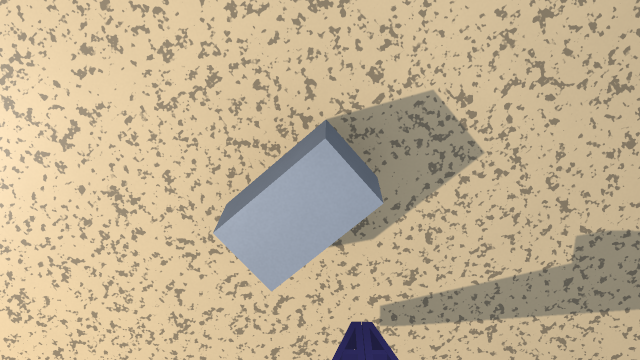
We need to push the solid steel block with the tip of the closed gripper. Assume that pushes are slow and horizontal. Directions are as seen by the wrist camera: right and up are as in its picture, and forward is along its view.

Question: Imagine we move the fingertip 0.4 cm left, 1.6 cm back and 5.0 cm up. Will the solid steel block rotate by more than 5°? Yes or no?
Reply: Yes

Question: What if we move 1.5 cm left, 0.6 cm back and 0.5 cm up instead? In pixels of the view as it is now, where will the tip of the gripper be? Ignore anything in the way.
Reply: (314, 322)
